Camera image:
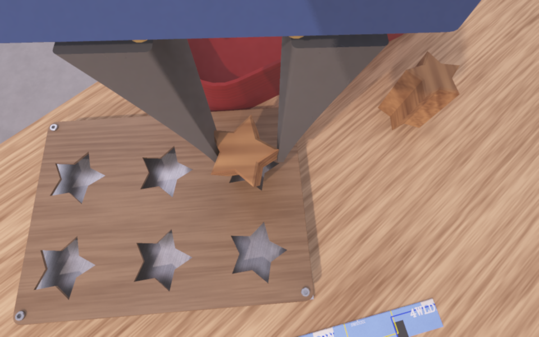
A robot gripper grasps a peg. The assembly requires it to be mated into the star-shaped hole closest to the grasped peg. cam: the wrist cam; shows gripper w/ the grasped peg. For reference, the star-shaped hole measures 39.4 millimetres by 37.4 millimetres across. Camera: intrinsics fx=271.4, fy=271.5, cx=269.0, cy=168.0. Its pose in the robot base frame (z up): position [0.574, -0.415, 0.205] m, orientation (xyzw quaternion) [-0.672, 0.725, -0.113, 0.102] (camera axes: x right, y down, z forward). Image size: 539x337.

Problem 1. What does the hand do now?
Swing the peg's back end 5 degrees right and 14 degrees away from the camera, pivoting on its lower end. Twist it 2 degrees counterclockwise, as seen from its back end. Shift the peg 1.6 mm towards the camera. Then push it straight in.
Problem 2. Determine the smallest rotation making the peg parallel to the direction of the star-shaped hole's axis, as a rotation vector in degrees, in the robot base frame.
[3, 15, 0]
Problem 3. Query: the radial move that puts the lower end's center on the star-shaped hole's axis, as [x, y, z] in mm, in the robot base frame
[-1.6, 0.0, 0.0]
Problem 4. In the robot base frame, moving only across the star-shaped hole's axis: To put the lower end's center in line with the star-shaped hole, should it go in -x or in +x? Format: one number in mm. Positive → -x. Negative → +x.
1.6
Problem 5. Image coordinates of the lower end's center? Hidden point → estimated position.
(250, 158)
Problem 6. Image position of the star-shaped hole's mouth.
(251, 165)
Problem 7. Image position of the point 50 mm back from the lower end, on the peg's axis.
(240, 151)
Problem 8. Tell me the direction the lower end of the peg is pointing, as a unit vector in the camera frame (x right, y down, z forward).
[0.03, 0.04, 1.00]
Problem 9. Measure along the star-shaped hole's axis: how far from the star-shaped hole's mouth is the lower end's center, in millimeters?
9.4 mm
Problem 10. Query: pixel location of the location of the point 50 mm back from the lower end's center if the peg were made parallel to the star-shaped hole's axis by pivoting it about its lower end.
(244, 126)
